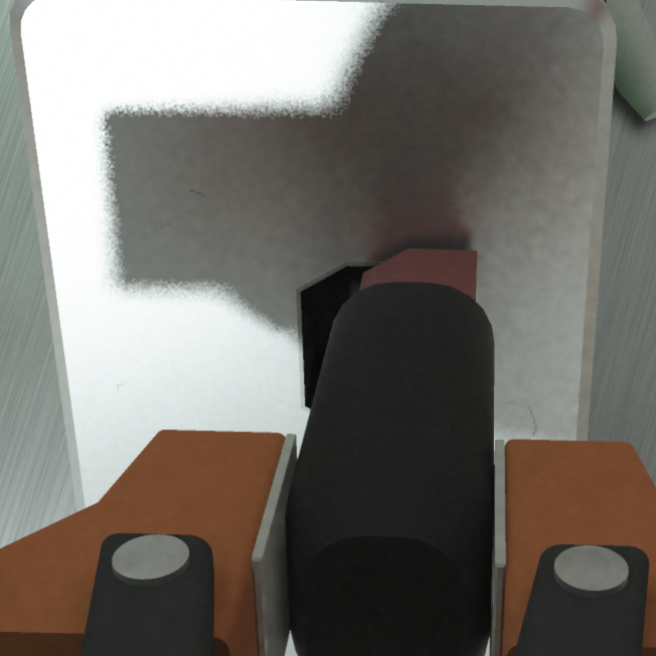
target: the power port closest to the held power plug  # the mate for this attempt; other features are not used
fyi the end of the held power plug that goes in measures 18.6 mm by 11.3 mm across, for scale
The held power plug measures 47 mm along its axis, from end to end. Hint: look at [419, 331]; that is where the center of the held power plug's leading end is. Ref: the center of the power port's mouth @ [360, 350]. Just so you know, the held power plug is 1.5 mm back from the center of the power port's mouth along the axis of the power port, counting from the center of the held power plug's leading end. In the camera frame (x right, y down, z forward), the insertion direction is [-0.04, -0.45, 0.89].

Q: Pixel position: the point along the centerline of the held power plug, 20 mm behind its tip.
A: [407, 431]
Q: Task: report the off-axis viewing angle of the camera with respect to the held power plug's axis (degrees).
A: 27°
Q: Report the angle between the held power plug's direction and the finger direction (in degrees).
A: 0°
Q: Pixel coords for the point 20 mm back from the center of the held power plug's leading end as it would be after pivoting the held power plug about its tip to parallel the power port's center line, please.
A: [416, 433]
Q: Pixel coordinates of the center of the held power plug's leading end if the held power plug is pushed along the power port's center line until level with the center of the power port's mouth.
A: [419, 325]
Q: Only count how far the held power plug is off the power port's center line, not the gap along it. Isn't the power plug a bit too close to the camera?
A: Yes
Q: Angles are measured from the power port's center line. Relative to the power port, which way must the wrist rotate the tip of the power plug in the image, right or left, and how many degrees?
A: Left, 2 degrees
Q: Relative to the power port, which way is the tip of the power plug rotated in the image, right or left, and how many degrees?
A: Right, 2 degrees
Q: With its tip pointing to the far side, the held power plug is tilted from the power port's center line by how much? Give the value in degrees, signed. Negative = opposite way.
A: 0
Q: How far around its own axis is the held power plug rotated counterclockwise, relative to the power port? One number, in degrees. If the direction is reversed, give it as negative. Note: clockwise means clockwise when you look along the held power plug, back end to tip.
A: 0
